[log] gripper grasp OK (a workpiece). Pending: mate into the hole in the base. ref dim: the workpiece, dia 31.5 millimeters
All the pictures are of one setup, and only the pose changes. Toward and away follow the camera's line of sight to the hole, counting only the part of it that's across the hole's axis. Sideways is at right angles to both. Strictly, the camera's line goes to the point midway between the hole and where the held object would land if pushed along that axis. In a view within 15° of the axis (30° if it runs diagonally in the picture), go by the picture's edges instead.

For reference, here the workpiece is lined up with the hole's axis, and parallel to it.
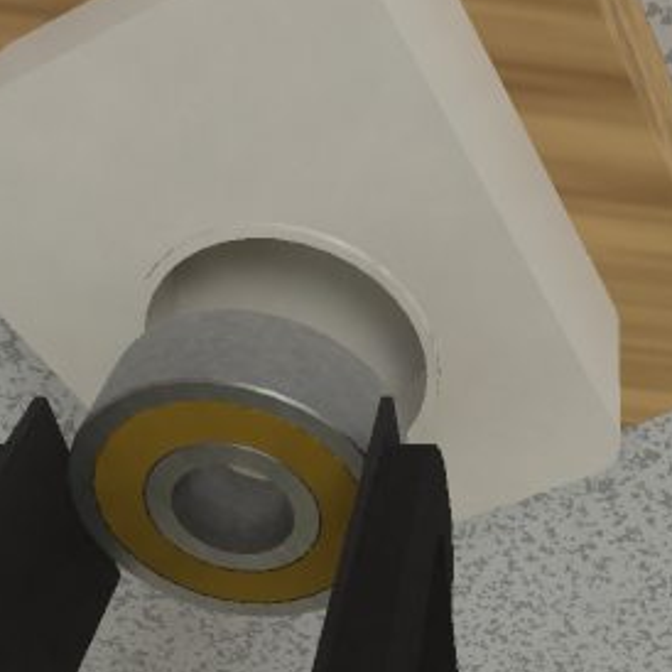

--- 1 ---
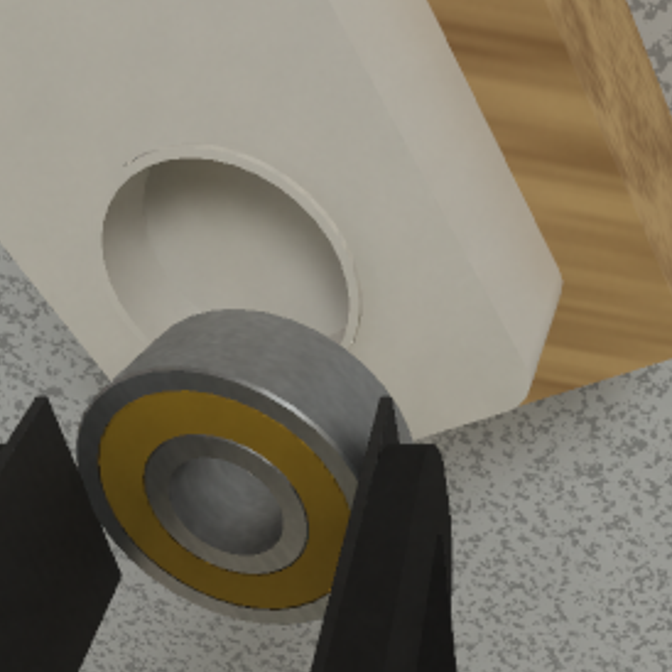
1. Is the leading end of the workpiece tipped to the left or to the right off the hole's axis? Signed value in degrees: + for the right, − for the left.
+4.3
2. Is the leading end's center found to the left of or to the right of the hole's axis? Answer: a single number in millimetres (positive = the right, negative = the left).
+15
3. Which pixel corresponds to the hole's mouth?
(226, 281)
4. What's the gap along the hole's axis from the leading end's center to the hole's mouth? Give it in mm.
30 mm
